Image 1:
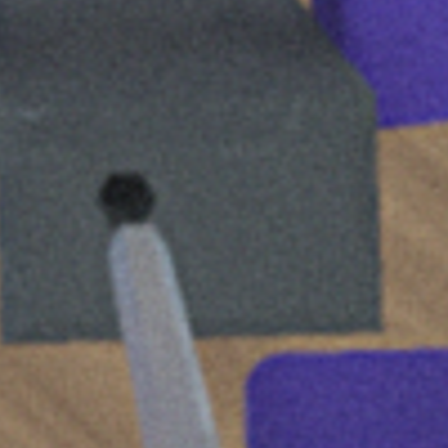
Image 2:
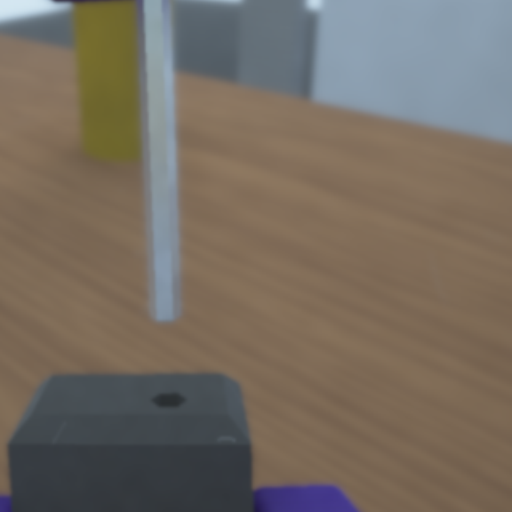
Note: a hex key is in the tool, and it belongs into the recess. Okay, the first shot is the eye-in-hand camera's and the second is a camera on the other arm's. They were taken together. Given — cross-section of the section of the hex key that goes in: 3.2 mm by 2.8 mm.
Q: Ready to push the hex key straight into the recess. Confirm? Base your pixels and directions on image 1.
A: Yes. It's lined up and straight, so slide it straight in.
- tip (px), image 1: [137, 249]
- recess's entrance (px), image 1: [126, 200]
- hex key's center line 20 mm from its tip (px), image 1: [171, 401]
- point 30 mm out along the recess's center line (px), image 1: [174, 414]
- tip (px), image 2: [165, 318]
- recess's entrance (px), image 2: [168, 399]
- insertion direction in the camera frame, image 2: [0.05, 0.99, 0.14]
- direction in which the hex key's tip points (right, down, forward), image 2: [0.05, 0.99, 0.14]
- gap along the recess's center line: 8.6 mm
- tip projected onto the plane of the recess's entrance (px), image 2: [168, 399]
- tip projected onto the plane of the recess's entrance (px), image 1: [126, 200]
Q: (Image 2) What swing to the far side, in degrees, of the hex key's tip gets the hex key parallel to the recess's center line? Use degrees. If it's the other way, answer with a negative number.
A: 0
